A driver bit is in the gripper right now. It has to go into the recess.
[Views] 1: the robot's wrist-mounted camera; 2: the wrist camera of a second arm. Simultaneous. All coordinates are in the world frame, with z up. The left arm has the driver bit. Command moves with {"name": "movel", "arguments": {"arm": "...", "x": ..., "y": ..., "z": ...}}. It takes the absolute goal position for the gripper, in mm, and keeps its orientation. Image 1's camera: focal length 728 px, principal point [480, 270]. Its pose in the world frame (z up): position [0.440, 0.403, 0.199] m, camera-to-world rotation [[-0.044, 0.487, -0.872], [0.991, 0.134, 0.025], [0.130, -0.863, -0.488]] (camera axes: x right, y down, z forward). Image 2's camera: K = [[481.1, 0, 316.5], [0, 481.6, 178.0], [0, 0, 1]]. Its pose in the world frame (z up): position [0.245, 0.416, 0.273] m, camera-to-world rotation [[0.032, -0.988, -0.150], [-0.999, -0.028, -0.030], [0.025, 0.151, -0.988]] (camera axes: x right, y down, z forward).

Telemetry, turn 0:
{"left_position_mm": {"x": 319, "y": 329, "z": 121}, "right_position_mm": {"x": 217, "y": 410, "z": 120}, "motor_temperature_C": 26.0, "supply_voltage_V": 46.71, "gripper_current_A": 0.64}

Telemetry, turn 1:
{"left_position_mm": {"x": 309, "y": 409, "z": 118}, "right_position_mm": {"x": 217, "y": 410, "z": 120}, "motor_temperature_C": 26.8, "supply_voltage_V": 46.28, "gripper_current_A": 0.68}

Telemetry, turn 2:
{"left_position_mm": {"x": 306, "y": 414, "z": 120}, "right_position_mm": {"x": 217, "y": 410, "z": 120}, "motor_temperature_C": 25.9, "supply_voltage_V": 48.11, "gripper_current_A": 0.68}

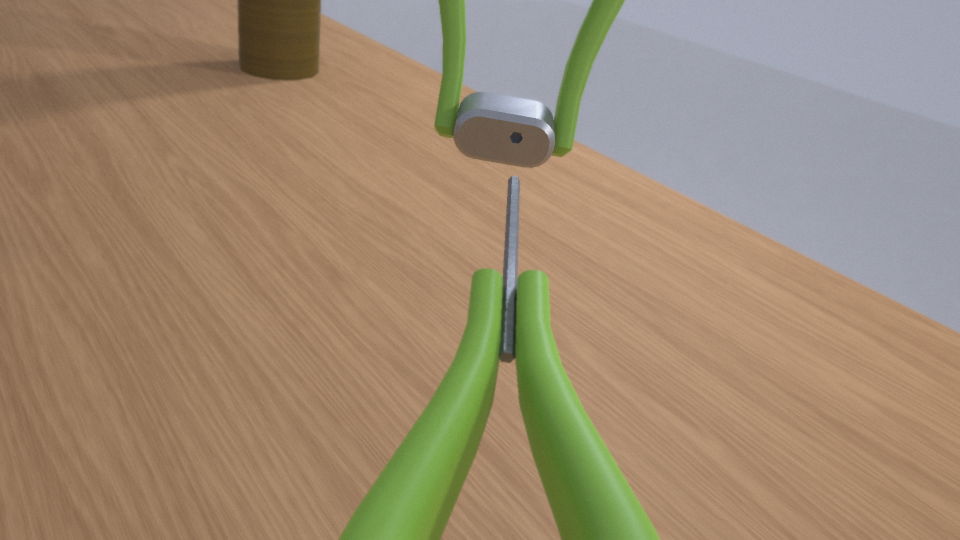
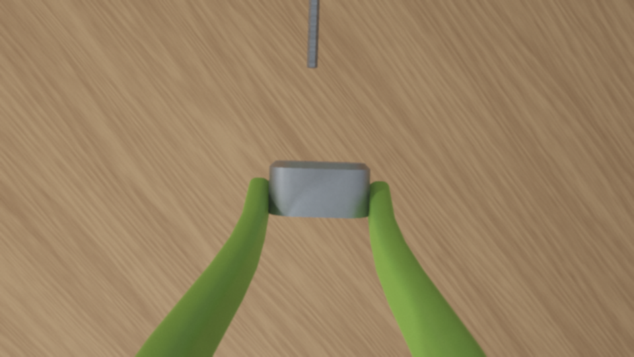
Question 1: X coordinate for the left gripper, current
306
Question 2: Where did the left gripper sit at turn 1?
{"x": 309, "y": 409, "z": 118}
